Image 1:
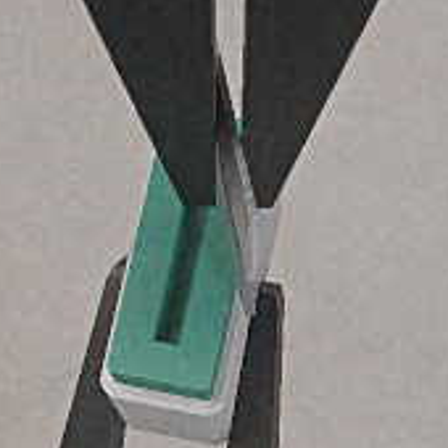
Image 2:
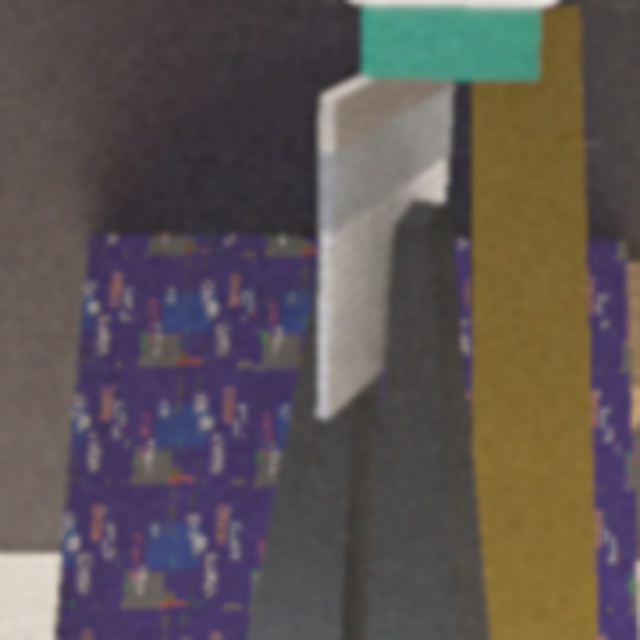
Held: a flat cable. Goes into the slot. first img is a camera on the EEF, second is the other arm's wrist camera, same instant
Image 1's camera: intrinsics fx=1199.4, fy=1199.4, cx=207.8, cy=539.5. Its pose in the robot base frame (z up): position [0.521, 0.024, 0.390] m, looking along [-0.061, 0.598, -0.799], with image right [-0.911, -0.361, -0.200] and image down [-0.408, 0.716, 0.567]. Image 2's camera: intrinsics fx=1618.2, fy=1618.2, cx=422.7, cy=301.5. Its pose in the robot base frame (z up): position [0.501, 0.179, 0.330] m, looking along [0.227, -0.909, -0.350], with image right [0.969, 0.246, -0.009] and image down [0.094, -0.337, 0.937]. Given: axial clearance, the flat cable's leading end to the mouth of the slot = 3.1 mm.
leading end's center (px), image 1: (229, 226)
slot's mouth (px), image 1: (187, 246)
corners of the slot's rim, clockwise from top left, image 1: (197, 150), (219, 154), (177, 343), (154, 339)
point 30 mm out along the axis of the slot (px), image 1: (158, 119)
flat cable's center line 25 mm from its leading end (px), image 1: (228, 105)
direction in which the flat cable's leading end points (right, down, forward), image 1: [0.02, 0.15, 0.99]
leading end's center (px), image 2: (392, 64)
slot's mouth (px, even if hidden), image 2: (451, 30)
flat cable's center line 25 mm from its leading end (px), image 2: (382, 364)
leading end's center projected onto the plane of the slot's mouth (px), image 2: (392, 24)
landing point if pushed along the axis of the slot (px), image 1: (230, 236)

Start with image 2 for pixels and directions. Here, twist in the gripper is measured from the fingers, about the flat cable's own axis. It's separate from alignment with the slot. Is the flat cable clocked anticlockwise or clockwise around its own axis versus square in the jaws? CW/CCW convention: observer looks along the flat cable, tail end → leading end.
anticlockwise

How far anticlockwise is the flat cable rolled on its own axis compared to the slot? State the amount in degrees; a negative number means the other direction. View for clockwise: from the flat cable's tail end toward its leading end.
25

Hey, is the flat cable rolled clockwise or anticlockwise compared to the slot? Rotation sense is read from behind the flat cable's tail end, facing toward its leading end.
anticlockwise

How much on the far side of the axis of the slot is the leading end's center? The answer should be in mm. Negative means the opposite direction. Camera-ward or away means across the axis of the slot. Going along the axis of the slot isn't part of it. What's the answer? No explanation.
2

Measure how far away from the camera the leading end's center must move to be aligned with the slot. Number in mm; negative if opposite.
-2

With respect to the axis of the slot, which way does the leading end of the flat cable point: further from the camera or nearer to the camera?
nearer

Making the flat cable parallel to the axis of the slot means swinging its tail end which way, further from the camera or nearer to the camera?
nearer

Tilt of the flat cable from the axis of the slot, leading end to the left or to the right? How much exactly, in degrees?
right, 2 degrees

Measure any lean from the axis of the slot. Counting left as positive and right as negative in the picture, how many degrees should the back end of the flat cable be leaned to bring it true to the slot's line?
-2°
